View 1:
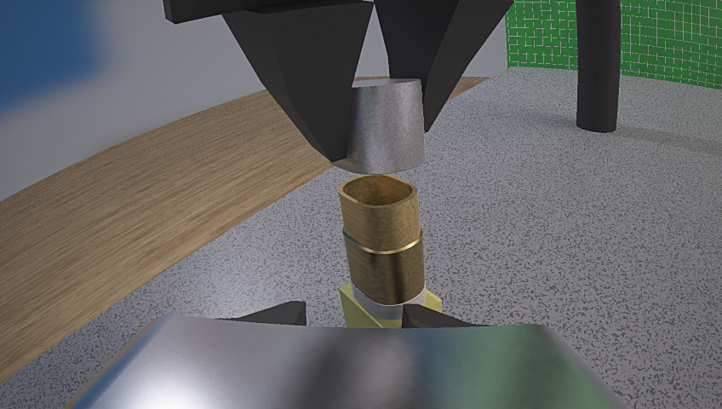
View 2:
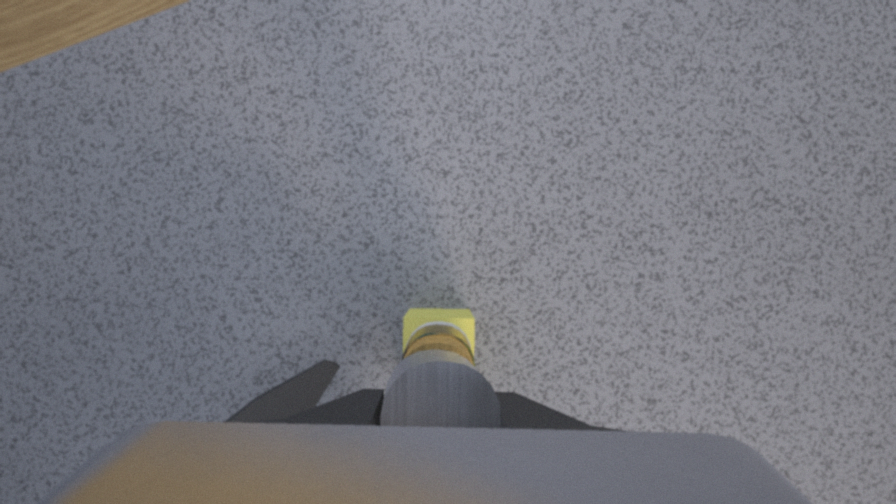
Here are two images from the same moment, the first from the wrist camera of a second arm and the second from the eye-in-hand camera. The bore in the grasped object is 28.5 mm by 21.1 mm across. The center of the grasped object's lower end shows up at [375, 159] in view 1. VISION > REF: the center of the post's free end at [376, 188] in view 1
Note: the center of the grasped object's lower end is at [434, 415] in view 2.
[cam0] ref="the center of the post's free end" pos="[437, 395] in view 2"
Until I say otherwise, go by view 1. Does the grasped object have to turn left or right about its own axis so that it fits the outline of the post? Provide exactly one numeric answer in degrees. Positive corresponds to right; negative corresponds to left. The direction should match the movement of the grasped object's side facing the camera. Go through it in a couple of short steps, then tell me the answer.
Across its leading end, its midline runs from [340, 169] to [407, 151]
Matched to the post, that would run from [341, 169] to [407, 151]
So it's rolled about 1° left
So: 1

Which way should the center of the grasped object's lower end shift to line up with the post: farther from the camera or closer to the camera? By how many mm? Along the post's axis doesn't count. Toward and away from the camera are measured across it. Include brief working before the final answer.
View 1: leading end at [375, 159], post at [376, 188]
View 2: leading end at [434, 415], post at [437, 395]
Let g be the gap along the axis, d the offset away from view 1's camera, and s the offset to the right in view 1
s ≈ 0.8 mm
In view 1 it looks 8.6 mm out along the axis: 0.91 g + 0.41 d = 8.6
In view 2 it looks 4.6 mm out along the axis: 0.24 g - 0.83 d + 0.51 s = 4.6
Solving: g = 10.4 mm, d = -2.1 mm
So: farther, 2.1 mm

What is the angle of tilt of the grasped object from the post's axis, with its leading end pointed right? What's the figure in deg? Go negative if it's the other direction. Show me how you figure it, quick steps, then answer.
Leading end at [375, 159]
20 mm back along its center line: [369, 93]
If it were straight, that would be at [367, 94]
The difference has a component of 1.7 px right
At about 3.53 px/mm, that's 1.7 / 3.53 = 0.5 mm
Its tail end leans asin(0.5 / 20) = 1° that way, so its leading end points left
So: -1

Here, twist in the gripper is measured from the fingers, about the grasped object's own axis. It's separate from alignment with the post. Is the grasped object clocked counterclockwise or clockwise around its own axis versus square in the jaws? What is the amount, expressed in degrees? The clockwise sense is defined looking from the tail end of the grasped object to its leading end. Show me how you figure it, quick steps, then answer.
Across its leading end, its midline runs from [340, 169] to [407, 151]
Square in the fingers, that would run from [340, 169] to [407, 151]
So it's rolled about 0°
So: 0 degrees

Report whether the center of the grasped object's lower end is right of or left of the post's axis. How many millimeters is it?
right, 0.8 mm

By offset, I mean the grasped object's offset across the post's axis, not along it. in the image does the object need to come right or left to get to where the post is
left

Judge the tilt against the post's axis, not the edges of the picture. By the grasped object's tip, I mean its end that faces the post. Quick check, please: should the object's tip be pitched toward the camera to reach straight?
No

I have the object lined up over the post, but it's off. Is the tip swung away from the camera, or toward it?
Toward the camera.
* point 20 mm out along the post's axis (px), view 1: [369, 127]
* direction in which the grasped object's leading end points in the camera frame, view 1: [0.10, 0.93, 0.36]
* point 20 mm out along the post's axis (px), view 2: [436, 418]
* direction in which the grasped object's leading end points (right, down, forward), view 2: [-0.08, 0.08, 0.99]
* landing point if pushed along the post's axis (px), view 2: [435, 404]
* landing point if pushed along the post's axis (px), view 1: [379, 191]
